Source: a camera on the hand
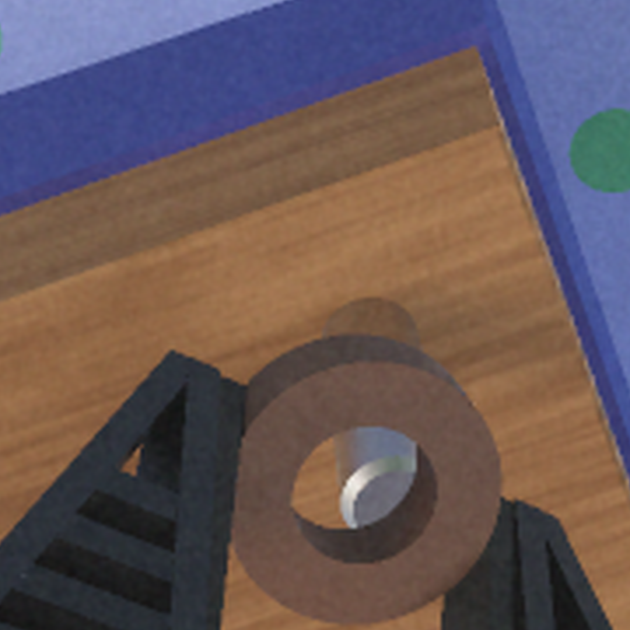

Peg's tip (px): (396, 507)
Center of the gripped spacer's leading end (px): (347, 463)
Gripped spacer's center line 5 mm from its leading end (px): (362, 489)
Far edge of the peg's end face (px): (401, 543)
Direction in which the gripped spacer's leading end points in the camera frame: [-0.25, -0.38, 0.89]
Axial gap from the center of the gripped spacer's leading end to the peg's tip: 19.8 mm
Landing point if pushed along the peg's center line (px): (328, 317)
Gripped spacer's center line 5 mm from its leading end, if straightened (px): (353, 504)
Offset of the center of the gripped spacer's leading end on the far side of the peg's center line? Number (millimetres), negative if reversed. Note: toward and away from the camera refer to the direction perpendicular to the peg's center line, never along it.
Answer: -18.1
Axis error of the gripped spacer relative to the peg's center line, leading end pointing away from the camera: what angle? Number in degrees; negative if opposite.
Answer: 11.4
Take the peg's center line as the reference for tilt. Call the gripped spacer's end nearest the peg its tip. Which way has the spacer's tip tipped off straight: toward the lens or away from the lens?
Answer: Away from the lens, by 11.4°.
